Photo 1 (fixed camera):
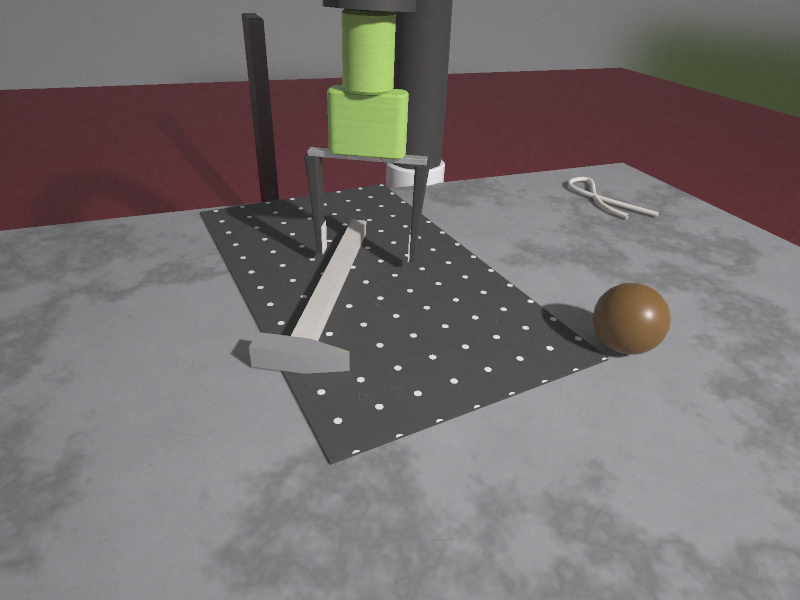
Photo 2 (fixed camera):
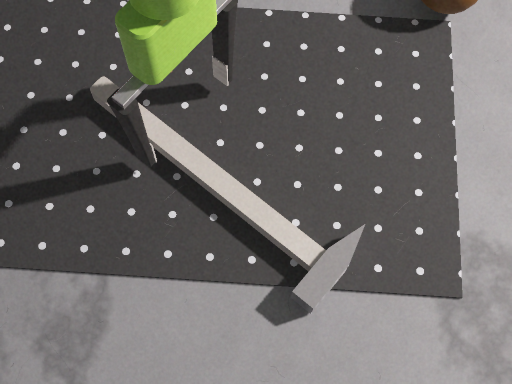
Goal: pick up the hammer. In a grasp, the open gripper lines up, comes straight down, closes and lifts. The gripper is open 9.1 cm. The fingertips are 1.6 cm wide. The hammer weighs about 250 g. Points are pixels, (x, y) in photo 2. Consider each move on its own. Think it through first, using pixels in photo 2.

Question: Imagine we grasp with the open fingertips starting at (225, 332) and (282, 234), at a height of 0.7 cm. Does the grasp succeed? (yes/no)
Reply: Way in: a finger hits the hammer at (292, 235).
Answer: no

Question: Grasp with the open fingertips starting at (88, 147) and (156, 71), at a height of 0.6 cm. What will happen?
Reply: Way in: clear.
The fingers overlap it by 0.9 cm from their tips.
Width at the pads: 1.9 cm
Once gripped, the pads press on it head-on.
Weight: about 250 g
Center of mass: (305, 254), 20.2 cm horizontally from the middle of where it's gripped
That's more twist than the pads can resist.
Answer: It swings in the fingers, since they grip too far from its center of mass.

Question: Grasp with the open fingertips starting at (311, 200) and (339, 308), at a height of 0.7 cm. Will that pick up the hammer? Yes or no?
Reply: Way in: clear.
The fingers overlap it by 1.3 cm from their tips.
Width at the pads: 3.4 cm
Once gripped, the pads press on it about 10° from head-on.
Weight: about 250 g
Center of mass: (305, 254), 2.0 cm horizontally from the middle of where it's gripped
The pads can hold that.
Answer: Yes
